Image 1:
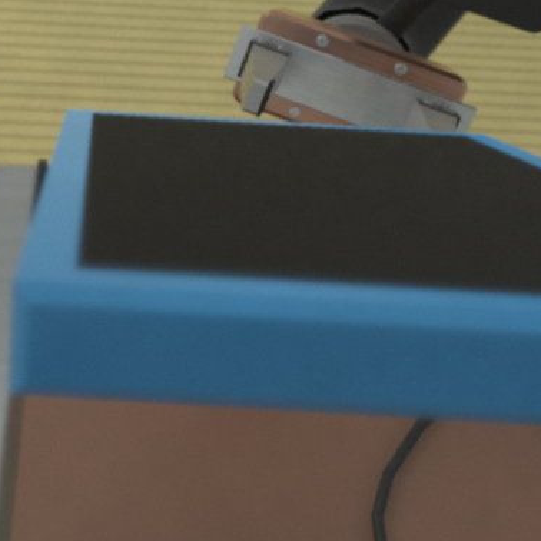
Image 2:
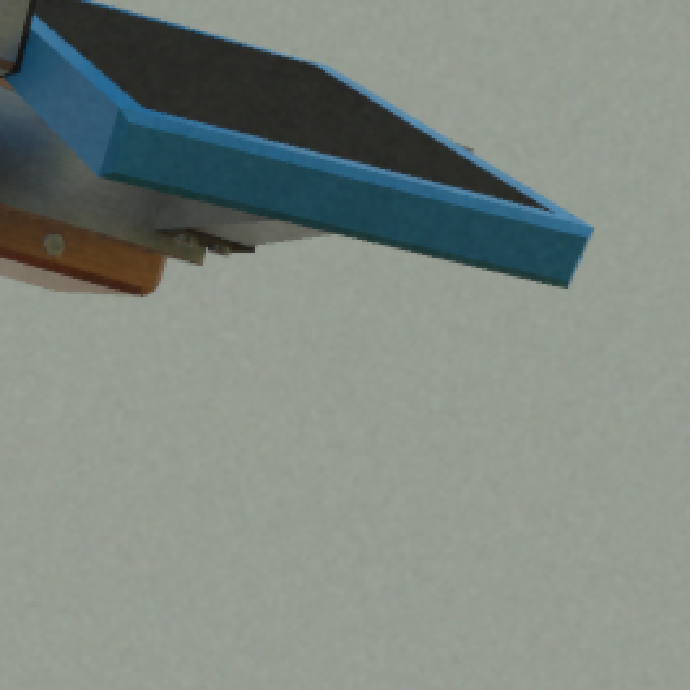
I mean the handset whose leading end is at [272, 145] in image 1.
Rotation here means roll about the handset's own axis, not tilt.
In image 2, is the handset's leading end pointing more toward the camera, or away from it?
toward

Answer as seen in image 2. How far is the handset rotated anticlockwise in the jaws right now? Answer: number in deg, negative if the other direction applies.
+3

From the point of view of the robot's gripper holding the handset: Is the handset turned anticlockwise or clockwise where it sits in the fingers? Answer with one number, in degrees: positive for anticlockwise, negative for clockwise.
-3

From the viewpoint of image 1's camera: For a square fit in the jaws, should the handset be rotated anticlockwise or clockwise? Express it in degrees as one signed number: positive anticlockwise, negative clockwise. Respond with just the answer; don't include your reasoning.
+3

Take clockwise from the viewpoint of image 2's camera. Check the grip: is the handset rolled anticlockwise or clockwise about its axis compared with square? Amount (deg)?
anticlockwise, 3°
